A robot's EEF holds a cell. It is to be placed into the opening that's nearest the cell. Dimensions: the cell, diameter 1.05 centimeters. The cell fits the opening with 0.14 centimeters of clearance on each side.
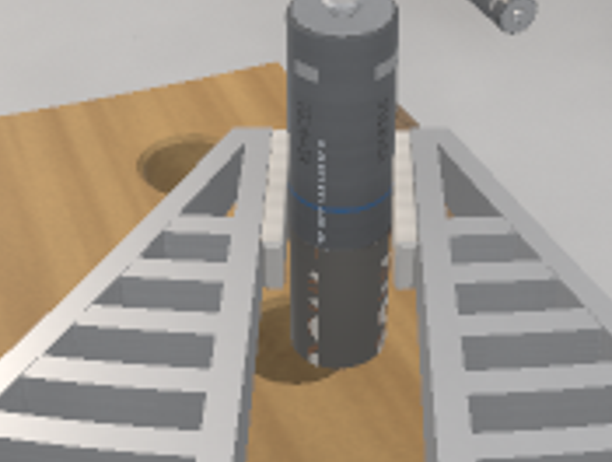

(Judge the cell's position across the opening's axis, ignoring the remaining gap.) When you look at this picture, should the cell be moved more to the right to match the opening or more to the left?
left
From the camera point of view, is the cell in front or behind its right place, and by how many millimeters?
In front, 1.4 mm
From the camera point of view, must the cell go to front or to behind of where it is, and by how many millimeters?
To behind, 1.4 mm
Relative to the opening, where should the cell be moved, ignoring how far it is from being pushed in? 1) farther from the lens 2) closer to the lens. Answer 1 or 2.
1
